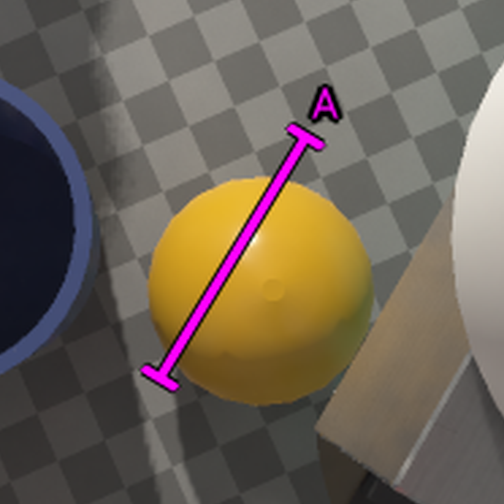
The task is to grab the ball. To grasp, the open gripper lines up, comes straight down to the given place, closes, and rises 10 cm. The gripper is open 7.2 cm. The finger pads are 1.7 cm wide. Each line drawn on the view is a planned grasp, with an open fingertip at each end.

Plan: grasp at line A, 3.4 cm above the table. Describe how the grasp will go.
It's held firmly, and lifts cleanly.
